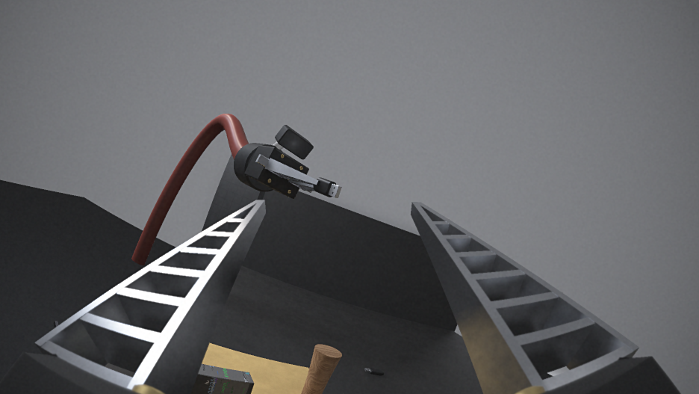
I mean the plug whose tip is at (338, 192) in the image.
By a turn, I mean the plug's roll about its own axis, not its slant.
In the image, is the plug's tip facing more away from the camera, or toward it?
toward

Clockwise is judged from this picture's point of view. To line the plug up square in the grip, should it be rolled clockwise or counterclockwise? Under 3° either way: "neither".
clockwise

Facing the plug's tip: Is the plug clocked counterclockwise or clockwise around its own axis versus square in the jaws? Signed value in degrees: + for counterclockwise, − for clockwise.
11
